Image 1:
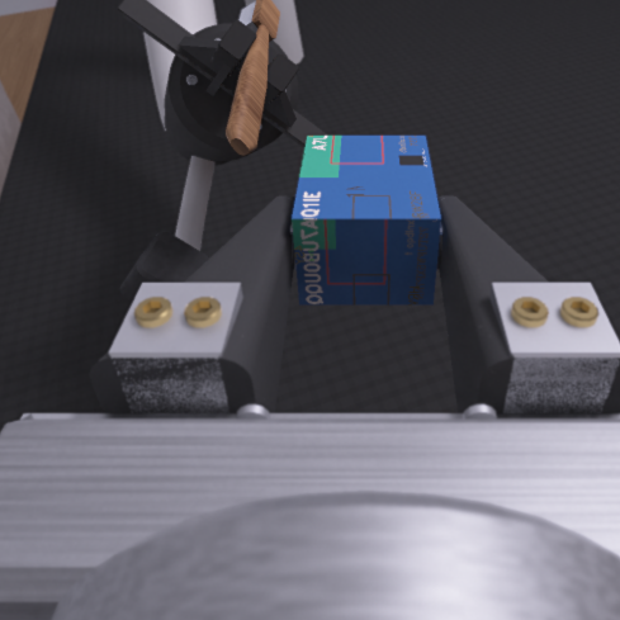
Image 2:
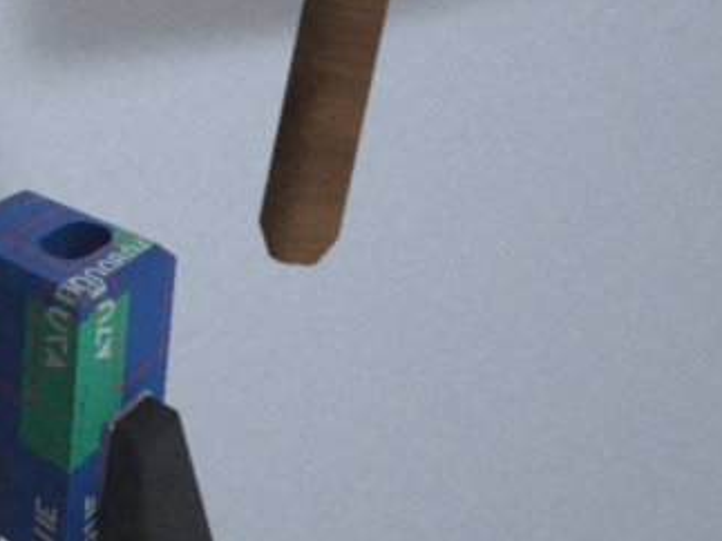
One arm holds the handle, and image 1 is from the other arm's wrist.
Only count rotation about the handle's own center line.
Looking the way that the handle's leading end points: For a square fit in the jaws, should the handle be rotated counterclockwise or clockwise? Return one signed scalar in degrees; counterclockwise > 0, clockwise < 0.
-21
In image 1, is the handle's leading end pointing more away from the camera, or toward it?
toward
